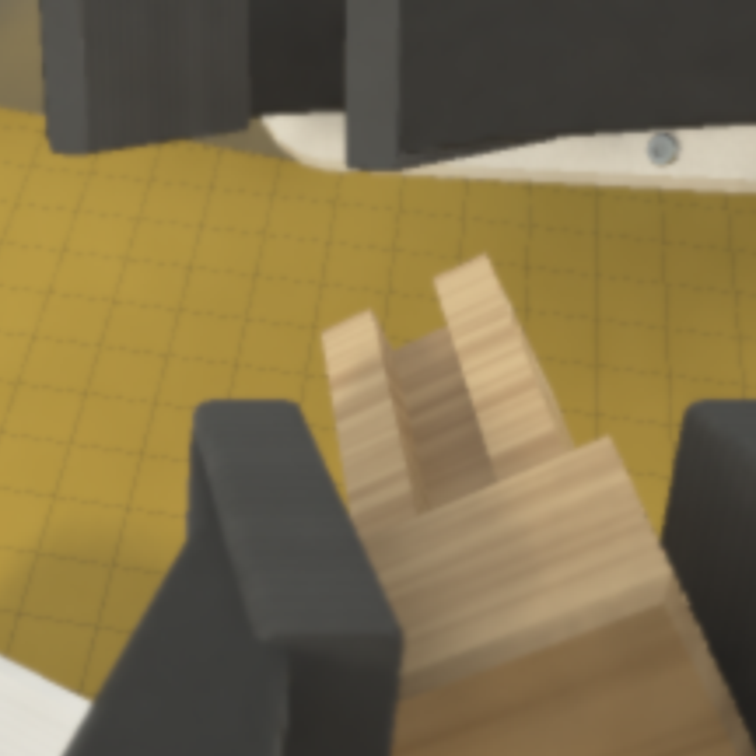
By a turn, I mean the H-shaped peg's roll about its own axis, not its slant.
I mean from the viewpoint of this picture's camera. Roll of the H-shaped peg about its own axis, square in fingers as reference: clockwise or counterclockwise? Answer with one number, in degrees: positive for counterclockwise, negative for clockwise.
+31.5
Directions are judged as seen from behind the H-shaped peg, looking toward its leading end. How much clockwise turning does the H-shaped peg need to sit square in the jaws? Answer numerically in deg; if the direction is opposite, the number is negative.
+31.5
